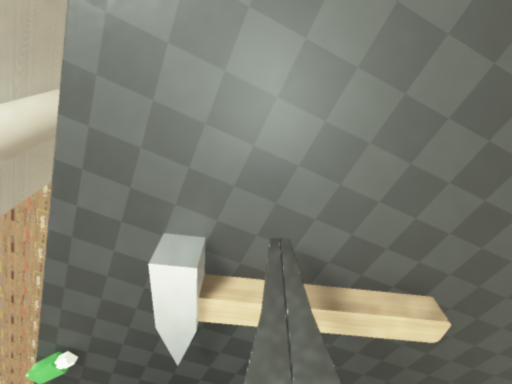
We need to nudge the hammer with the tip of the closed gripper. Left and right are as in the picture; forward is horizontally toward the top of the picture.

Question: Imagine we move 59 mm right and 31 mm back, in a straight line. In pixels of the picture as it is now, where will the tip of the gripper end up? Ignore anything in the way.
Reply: [367, 278]

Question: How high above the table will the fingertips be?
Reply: 23 mm

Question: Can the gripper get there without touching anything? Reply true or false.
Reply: true
